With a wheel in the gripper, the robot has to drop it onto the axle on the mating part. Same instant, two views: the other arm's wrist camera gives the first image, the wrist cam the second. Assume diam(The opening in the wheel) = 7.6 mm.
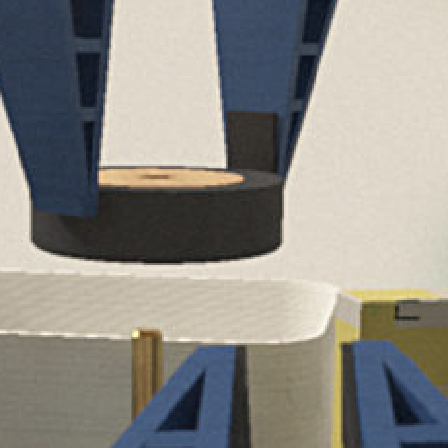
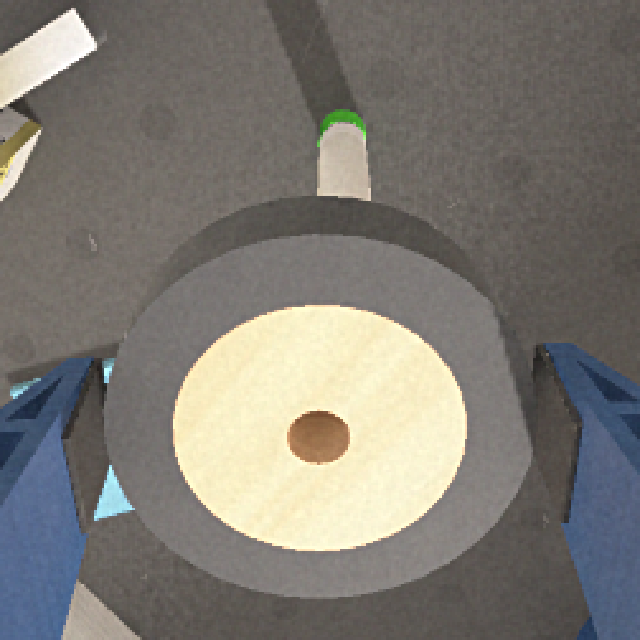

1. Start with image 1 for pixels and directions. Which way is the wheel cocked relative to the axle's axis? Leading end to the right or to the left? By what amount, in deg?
0.2 degrees right

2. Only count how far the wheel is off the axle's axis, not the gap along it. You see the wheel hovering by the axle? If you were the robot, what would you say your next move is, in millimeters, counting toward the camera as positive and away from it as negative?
+3.8 mm

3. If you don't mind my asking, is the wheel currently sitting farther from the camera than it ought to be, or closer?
farther

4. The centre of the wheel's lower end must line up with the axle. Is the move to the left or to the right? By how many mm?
2.1 mm left

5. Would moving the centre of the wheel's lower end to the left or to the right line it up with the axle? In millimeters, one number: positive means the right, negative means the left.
-2.1

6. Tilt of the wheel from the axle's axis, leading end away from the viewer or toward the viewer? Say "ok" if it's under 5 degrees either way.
ok

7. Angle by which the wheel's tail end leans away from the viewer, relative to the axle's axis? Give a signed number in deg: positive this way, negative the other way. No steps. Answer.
-2.3
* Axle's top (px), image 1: [146, 329]
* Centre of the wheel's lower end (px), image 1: [157, 244]
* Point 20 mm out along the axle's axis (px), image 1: [147, 230]
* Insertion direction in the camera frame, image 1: [-0.02, 0.98, 0.20]
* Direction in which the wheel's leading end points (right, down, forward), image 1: [-0.02, 0.97, 0.24]
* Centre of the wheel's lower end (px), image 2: [317, 380]
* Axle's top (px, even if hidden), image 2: [347, 313]
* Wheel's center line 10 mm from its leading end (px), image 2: [318, 421]
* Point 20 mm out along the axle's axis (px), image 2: [349, 385]
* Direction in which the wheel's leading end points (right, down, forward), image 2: [0.02, -0.49, 0.87]
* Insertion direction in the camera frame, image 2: [0.05, -0.51, 0.86]
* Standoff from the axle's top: 16.8 mm
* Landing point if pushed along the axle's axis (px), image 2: [318, 320]
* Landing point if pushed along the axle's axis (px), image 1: [157, 325]

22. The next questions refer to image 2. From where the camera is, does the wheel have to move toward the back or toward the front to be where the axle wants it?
front
